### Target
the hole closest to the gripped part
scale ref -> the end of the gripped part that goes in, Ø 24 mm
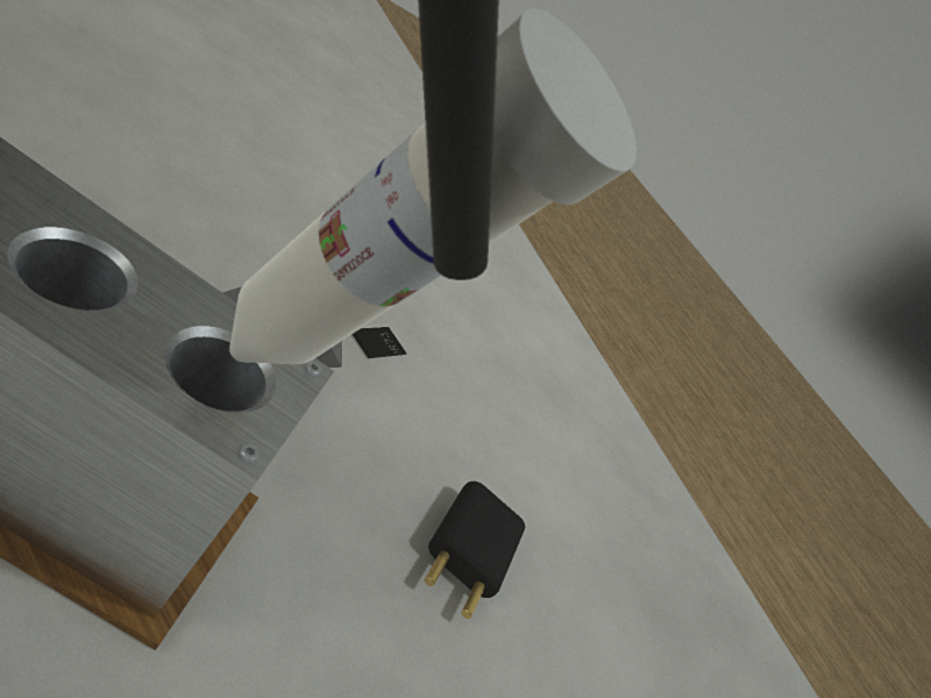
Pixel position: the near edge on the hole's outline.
[203, 398]
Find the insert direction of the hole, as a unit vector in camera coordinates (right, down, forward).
[-0.57, 0.65, 0.50]
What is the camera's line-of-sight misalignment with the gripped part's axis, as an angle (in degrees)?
36.2°
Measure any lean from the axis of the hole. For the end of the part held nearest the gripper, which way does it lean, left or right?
right
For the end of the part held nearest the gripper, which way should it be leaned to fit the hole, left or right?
left
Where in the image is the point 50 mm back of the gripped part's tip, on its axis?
[355, 263]
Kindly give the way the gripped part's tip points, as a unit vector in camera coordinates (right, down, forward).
[-0.69, 0.37, 0.62]
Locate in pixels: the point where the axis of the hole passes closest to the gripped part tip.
[237, 344]
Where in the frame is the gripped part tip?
[240, 351]
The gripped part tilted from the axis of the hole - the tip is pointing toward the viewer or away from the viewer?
Away
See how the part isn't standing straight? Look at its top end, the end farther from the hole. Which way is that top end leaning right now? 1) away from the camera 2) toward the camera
2
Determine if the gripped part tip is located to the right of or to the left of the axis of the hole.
Right
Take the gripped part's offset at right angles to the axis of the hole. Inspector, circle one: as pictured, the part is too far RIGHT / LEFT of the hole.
Right
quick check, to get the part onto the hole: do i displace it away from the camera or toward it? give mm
away from the camera, 1.5 mm
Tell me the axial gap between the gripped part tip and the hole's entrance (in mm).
9.3 mm
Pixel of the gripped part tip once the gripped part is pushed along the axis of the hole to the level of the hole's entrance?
[226, 374]
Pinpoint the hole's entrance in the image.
[222, 367]
